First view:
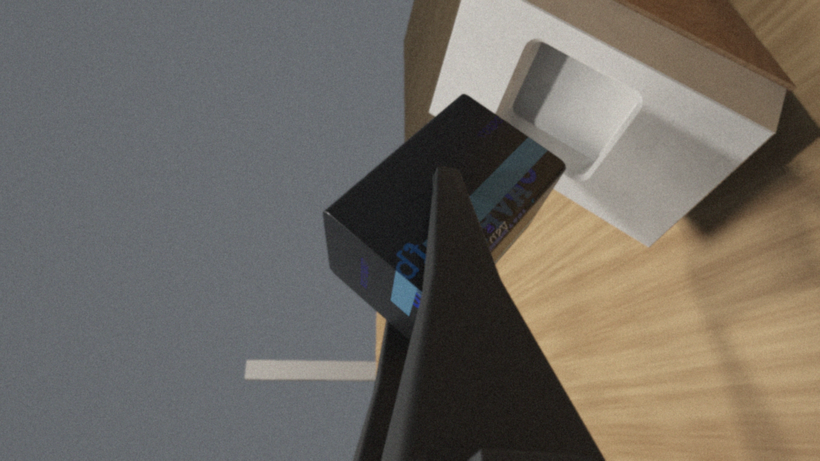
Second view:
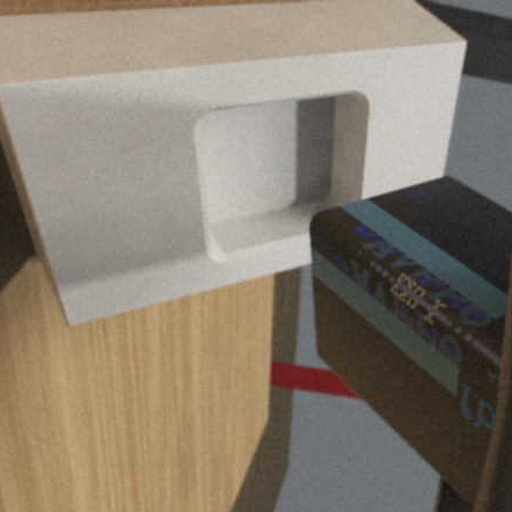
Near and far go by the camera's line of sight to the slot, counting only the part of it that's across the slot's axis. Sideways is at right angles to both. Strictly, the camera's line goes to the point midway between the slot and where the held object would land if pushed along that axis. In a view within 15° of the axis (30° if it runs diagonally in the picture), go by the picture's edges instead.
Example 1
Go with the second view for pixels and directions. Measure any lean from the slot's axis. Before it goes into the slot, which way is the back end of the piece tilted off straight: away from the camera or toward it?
The back end is tilted 4° toward the camera.
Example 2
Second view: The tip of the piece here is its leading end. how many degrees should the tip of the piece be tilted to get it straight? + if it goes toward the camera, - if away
+4°
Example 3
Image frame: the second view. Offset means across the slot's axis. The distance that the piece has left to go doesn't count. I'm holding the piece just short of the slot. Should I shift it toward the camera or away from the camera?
I should shift it toward the camera.
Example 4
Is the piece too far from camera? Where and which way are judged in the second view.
Yes
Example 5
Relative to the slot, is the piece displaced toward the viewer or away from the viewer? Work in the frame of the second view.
Away from the viewer
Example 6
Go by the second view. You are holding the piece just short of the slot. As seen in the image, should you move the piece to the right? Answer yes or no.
No
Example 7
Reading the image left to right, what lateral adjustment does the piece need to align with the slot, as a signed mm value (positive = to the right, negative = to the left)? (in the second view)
-5.0 mm
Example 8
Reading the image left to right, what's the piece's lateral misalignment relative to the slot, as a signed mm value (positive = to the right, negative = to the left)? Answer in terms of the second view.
+5.0 mm
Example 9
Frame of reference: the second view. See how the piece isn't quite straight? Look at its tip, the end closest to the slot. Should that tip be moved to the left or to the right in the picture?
Right
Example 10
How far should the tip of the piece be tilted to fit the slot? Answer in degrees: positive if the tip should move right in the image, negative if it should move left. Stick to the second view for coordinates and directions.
+9°
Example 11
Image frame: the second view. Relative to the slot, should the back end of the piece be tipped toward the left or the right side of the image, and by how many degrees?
Toward the left side, 9 degrees
